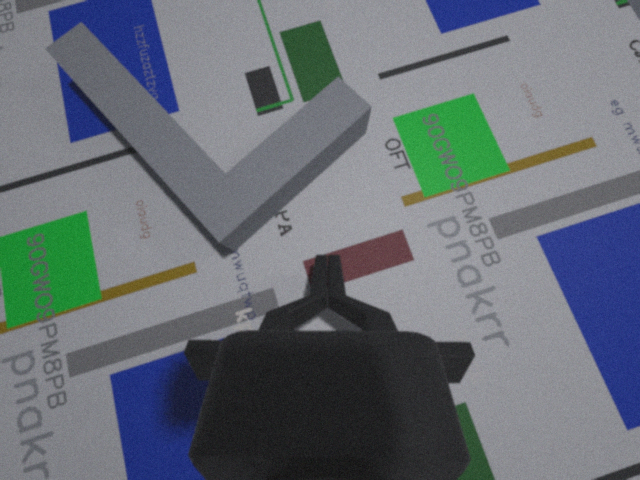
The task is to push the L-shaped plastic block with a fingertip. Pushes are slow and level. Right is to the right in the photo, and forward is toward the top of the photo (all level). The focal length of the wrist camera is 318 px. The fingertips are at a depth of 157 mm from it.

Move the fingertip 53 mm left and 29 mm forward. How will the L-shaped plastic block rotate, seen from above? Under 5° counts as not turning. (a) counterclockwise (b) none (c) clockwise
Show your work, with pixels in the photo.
The push goes from [327, 262] to [224, 207].
In the photo, it goes mostly left.
The center of mass is at [206, 141].
The push's line passes below the center of mass.
Pushing left, below the center of mass, turns it clockwise.
Answer: c

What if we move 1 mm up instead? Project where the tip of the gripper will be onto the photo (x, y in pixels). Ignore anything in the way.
[327, 262]

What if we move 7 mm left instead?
[314, 262]
